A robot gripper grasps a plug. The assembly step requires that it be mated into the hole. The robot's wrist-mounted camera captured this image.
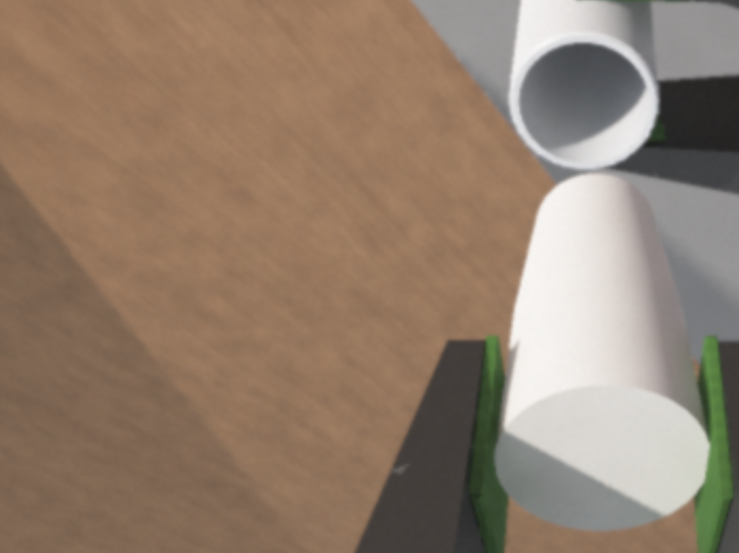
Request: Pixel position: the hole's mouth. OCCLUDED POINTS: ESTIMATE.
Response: (584,106)
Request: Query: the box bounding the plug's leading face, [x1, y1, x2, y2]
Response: [537, 174, 654, 278]
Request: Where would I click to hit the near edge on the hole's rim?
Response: (584,42)
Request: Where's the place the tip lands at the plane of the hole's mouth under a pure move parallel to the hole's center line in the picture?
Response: (597,107)
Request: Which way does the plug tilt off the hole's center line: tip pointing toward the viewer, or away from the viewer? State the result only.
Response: away
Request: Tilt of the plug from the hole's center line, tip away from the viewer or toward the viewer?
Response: away
